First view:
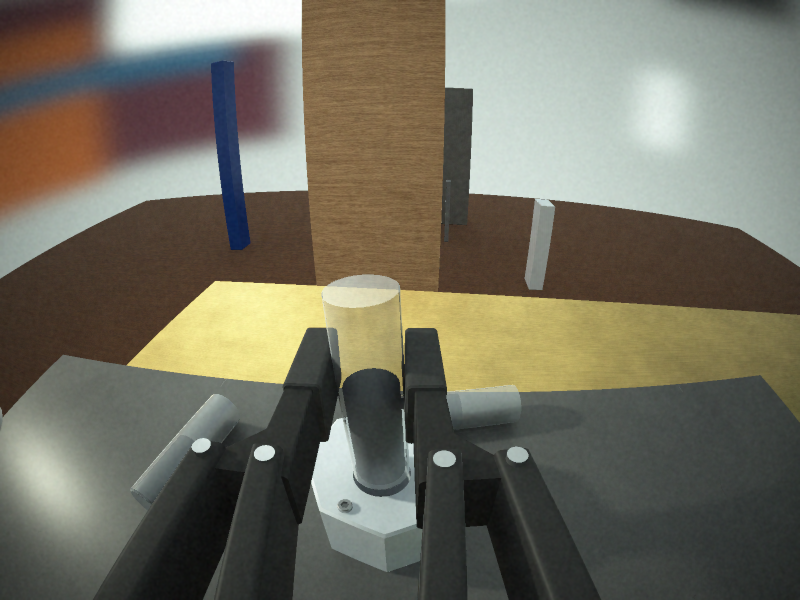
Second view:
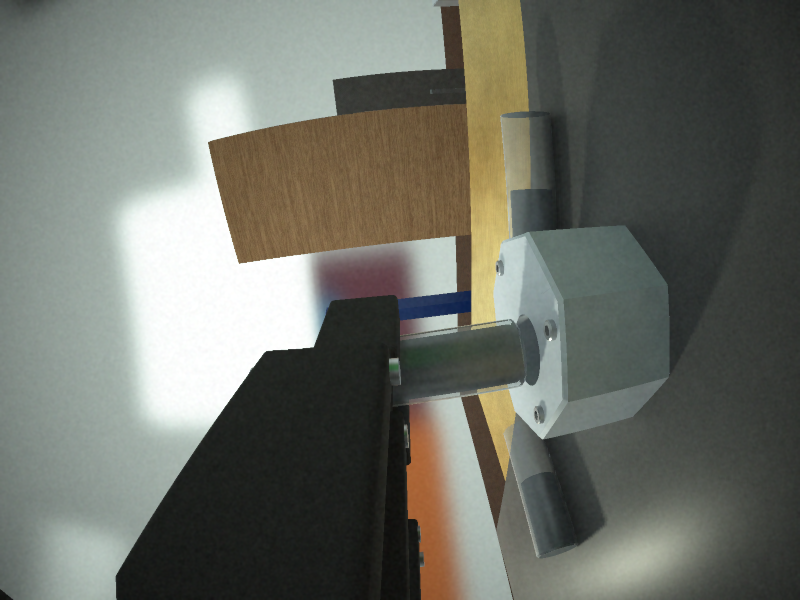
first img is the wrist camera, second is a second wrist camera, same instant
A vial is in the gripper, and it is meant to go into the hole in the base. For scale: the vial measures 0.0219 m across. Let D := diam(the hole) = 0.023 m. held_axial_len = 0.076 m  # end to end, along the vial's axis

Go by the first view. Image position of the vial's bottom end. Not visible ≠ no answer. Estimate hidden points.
(381, 469)
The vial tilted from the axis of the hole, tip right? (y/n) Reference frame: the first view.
Yes
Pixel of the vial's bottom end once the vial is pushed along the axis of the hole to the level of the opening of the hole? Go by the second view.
(527, 350)
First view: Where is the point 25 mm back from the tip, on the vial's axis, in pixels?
(375, 424)
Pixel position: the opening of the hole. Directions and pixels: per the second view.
(526, 350)
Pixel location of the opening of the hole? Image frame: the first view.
(381, 472)
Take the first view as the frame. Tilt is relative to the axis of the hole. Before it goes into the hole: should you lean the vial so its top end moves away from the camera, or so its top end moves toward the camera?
toward
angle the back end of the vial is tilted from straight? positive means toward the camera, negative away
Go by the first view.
-2.6°
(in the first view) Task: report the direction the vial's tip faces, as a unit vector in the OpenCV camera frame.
[0.05, 0.90, 0.44]
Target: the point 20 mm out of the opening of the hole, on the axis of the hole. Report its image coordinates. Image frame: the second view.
(466, 359)
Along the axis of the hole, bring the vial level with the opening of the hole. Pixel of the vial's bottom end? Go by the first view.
(381, 473)
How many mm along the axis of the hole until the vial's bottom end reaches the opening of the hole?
3.3 mm
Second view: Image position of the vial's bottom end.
(517, 352)
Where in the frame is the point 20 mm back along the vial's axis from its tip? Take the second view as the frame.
(455, 362)
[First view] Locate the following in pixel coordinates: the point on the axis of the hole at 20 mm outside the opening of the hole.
(380, 441)
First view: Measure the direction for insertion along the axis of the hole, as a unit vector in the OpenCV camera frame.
[0.00, 0.88, 0.48]
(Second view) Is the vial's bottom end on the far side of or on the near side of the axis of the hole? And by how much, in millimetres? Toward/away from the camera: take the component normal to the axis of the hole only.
0.4 mm to the near side
